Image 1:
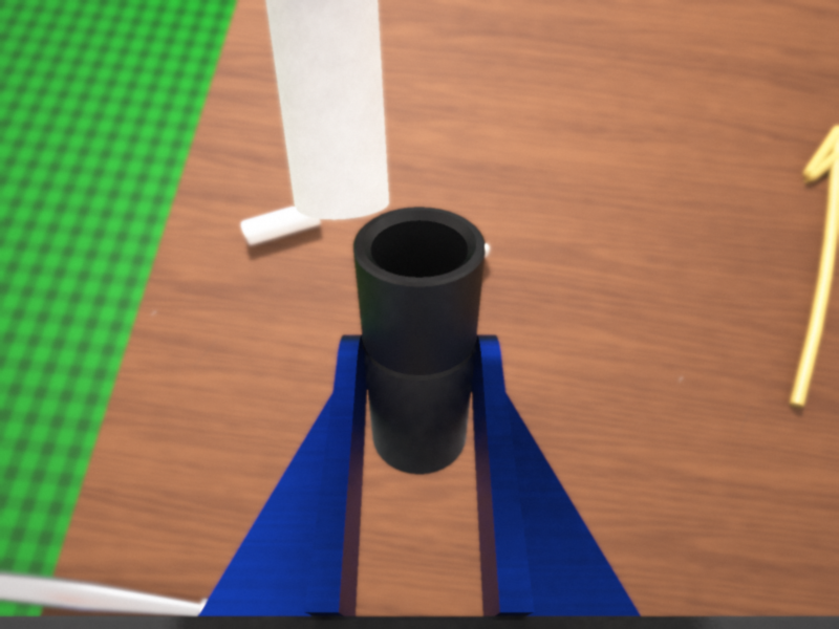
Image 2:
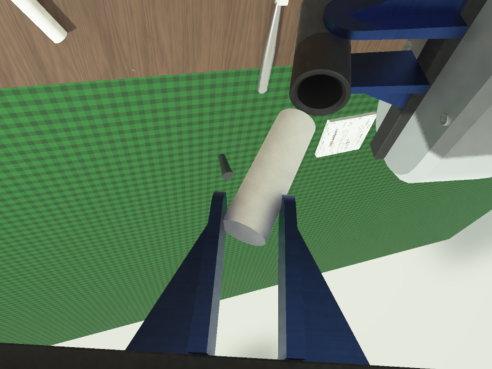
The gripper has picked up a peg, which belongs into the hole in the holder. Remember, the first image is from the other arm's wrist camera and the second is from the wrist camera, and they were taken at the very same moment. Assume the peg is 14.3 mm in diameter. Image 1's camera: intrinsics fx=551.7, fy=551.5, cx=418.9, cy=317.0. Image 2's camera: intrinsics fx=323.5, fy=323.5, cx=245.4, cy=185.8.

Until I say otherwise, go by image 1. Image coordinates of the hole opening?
[419, 241]
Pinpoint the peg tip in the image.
[342, 204]
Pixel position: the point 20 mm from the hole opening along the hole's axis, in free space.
[419, 110]
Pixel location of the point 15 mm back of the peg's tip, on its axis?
[332, 100]
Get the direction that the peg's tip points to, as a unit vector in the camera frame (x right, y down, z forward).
[0.03, 0.88, 0.48]
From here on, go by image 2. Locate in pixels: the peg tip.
[295, 123]
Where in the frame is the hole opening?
[319, 95]
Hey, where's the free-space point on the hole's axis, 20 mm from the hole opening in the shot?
[316, 142]
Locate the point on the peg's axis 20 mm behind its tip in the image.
[275, 166]
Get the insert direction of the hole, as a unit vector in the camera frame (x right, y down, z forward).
[0.16, -0.84, 0.51]
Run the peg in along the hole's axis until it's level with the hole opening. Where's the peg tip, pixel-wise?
[296, 117]
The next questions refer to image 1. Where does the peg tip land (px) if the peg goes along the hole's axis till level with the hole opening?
[344, 219]
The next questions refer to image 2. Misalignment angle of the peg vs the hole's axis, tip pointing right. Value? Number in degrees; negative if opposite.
15
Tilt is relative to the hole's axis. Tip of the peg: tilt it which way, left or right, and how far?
15° to the left
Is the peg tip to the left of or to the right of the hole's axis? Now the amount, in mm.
7 mm left
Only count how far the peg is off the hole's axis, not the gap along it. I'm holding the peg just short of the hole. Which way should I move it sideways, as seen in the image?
Right.
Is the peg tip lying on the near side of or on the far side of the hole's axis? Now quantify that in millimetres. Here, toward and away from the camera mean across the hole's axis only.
11 mm to the far side
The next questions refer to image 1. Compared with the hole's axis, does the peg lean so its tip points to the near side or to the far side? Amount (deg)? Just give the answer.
15° to the near side
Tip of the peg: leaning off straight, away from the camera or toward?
Toward
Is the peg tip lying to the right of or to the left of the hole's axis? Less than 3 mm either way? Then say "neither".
Left
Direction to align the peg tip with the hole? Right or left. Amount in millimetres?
11 mm right
